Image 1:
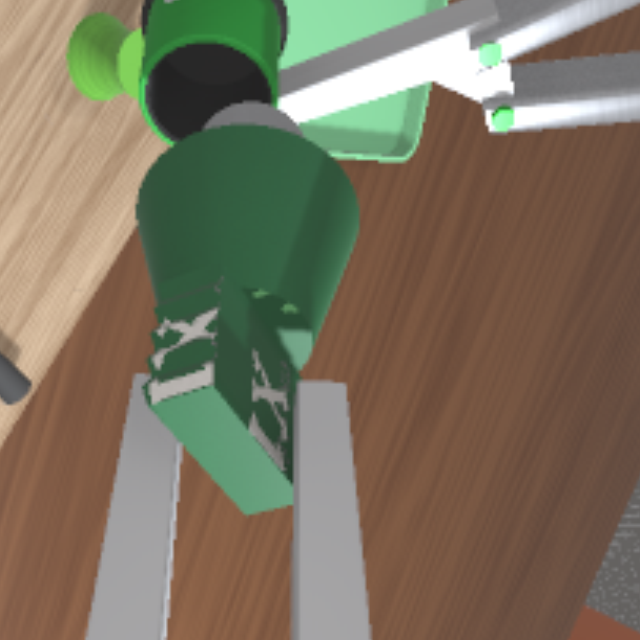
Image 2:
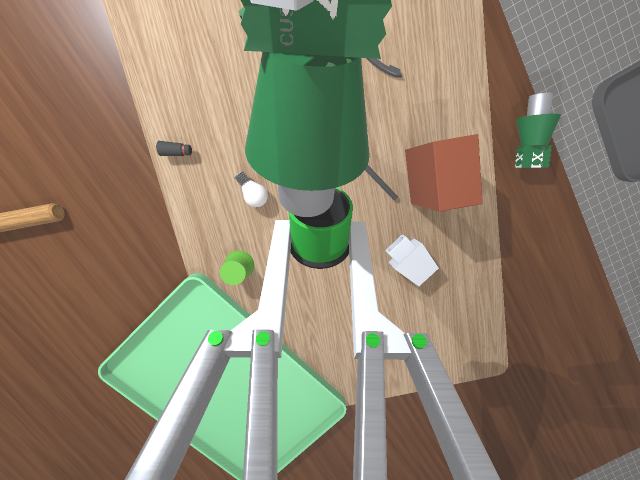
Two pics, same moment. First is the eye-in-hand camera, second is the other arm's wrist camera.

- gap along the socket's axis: 10.2 mm
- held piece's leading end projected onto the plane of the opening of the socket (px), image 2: [306, 217]
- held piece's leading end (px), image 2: [306, 197]
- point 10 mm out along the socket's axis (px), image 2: [320, 185]
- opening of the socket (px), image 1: [208, 100]
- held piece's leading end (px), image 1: [252, 148]
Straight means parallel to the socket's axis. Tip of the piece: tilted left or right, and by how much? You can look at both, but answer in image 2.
Left by 4°
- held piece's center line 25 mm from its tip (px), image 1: [246, 242]
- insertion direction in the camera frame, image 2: [-0.02, 0.62, 0.78]
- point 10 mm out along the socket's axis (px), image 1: [205, 136]
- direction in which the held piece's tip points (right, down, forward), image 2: [-0.08, 0.61, 0.78]
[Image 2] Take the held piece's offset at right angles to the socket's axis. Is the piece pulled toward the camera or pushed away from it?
pulled
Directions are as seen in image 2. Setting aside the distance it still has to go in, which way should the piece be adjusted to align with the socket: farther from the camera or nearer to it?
Farther
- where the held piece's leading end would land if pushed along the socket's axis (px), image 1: [254, 111]
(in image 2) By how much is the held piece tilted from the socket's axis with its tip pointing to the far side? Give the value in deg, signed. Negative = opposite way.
1
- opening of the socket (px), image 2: [320, 205]
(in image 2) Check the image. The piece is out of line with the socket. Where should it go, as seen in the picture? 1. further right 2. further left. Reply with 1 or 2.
1
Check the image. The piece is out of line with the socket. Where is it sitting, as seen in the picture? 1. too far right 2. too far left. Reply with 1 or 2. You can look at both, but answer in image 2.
2
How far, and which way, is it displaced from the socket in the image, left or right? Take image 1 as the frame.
8.3 mm right
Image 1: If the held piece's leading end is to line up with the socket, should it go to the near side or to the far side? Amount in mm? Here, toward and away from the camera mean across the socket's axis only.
1.5 mm to the near side
